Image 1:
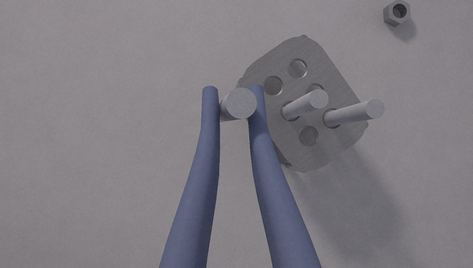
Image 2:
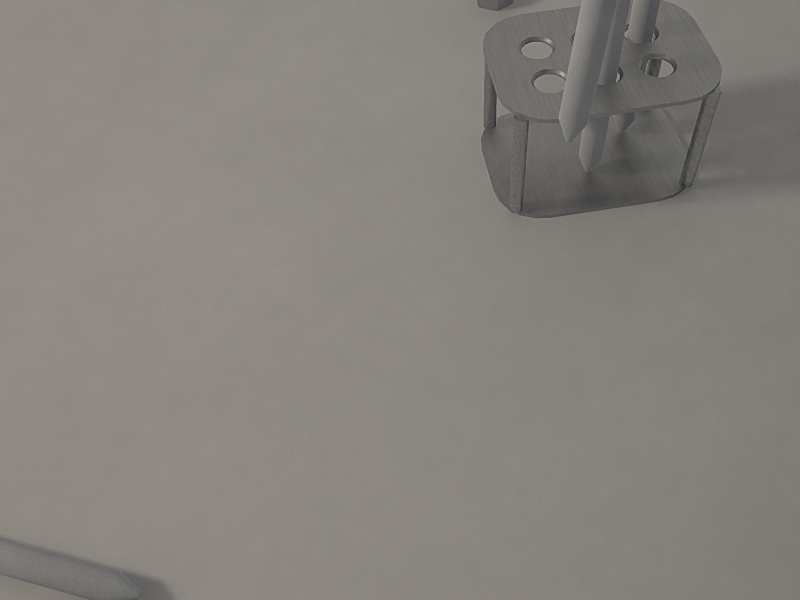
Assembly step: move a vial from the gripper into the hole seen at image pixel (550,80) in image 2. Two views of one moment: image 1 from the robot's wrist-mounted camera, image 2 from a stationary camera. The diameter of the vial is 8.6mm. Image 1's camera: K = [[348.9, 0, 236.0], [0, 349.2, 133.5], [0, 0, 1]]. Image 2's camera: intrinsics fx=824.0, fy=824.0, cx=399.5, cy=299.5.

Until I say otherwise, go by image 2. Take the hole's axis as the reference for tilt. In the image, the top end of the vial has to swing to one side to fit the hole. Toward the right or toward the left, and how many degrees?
Toward the left, 4°
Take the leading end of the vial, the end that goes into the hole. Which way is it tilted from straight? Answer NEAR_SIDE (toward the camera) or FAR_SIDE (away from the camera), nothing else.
NEAR_SIDE
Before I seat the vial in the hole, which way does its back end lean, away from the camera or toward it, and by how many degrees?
Away from the camera, by 2 degrees.
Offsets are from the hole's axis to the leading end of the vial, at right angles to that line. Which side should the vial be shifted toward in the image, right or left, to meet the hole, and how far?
Left, 7.8 mm
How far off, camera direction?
36.8 mm too close to the camera.
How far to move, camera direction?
36.8 mm away from the camera.
